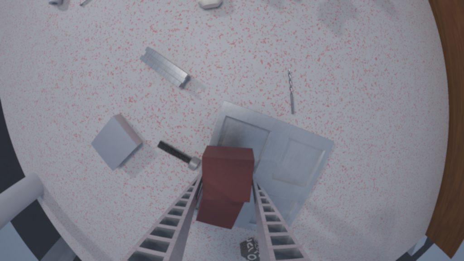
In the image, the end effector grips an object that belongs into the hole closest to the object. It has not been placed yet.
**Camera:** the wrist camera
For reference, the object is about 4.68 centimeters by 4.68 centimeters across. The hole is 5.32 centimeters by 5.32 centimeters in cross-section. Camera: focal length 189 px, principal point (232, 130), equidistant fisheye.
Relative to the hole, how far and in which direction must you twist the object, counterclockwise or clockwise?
Twist it 16.2° clockwise.
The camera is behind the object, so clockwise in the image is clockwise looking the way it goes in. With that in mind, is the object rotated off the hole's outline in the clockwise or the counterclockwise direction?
It's rotated off in the counterclockwise direction.
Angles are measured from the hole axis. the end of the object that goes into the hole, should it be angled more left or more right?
left
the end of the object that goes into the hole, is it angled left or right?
right
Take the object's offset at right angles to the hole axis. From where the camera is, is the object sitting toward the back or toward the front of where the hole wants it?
back
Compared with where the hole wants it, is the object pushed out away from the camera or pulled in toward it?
Pushed out
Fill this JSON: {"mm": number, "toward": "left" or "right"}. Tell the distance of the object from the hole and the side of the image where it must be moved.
{"mm": 17, "toward": "right"}
